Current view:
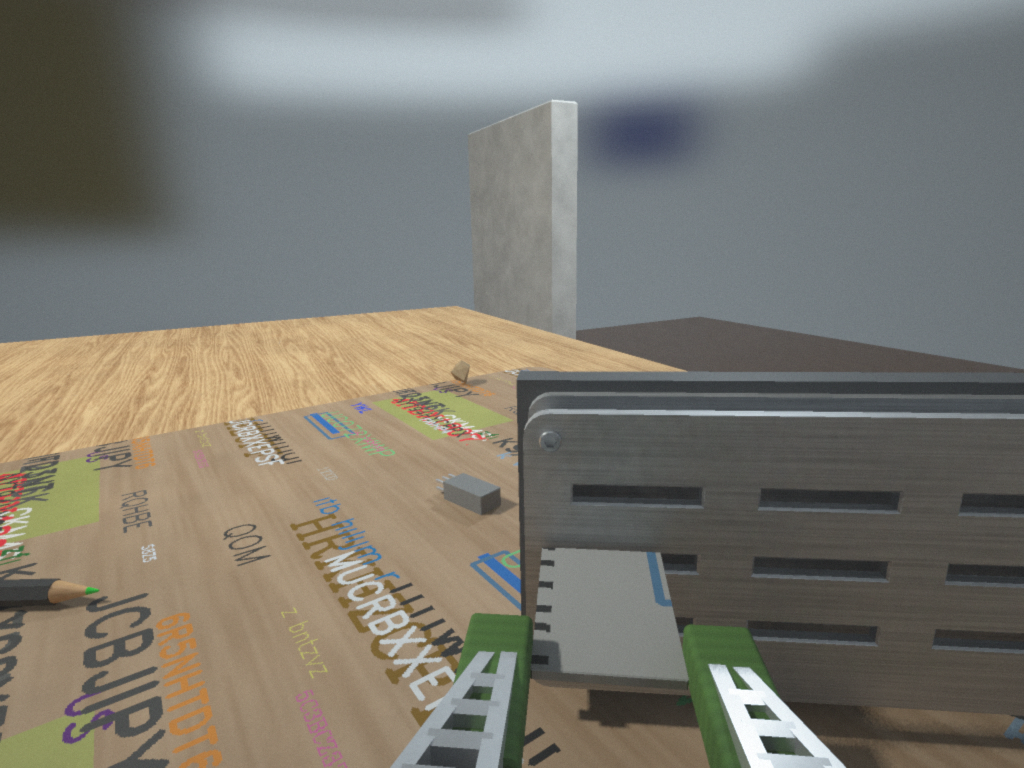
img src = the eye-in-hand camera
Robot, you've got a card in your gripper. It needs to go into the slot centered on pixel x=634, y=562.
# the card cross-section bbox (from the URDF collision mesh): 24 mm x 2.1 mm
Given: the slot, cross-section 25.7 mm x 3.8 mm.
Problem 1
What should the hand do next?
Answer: Swing the card's rear end 4° nearer to the camera, pivoting on its leading end. Shift the card 6.7 mm to the right and 3.7 mm further from the camera. Then guide it straight in.
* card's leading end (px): [600, 553]
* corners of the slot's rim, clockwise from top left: [572, 551], [698, 556], [697, 572], [572, 568]
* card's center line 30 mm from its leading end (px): [607, 669]
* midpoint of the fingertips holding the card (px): [606, 638]
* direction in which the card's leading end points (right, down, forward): [0.11, -0.33, 0.94]
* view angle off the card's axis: 36°
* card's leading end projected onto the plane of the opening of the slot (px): [600, 549]
